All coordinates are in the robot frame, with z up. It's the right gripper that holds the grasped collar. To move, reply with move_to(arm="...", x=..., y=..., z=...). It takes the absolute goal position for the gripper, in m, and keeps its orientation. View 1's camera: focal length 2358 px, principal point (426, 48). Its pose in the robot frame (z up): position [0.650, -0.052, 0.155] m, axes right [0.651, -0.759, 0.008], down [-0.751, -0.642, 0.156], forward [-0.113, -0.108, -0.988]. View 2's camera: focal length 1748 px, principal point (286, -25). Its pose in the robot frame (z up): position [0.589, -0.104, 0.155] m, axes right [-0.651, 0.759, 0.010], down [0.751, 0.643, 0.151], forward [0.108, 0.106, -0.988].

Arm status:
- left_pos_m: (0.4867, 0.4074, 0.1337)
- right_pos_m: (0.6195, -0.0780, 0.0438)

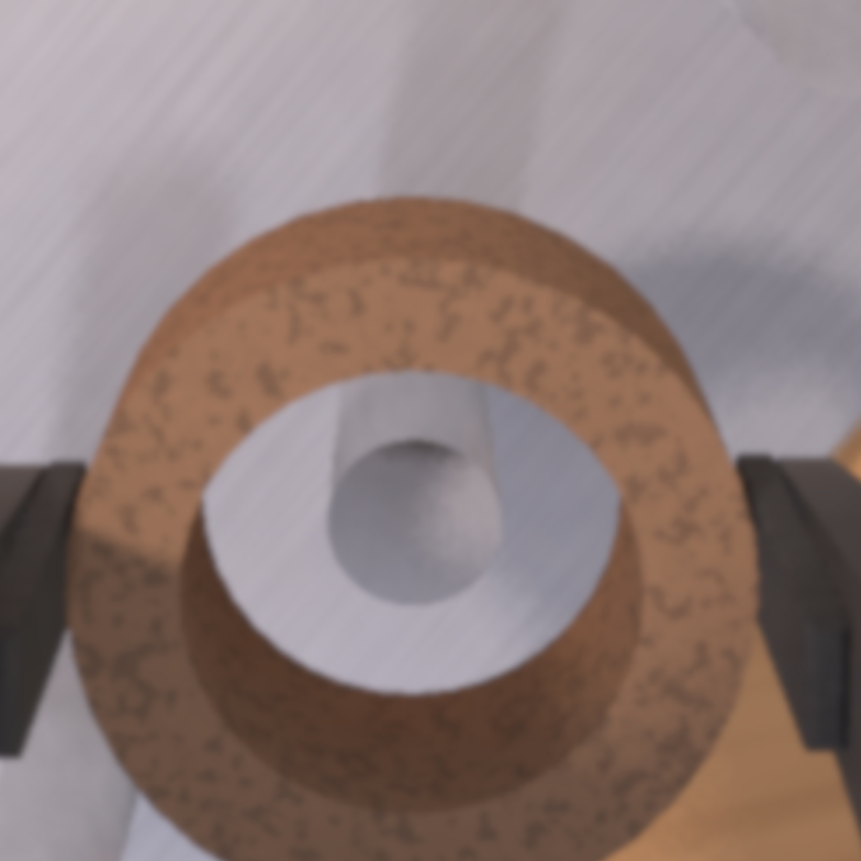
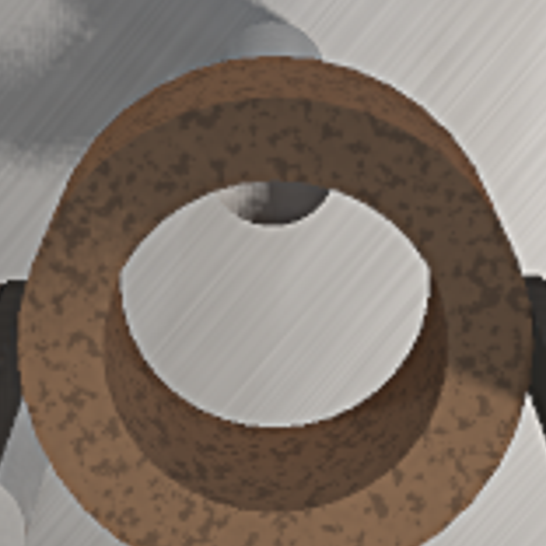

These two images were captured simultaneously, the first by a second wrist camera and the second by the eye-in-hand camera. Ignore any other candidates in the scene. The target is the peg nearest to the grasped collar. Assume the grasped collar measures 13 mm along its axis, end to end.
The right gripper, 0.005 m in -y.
move_to(arm="right", x=0.6195, y=-0.0830, z=0.0438)
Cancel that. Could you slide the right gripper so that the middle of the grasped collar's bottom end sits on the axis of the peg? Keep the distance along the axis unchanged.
move_to(arm="right", x=0.6154, y=-0.0817, z=0.0438)
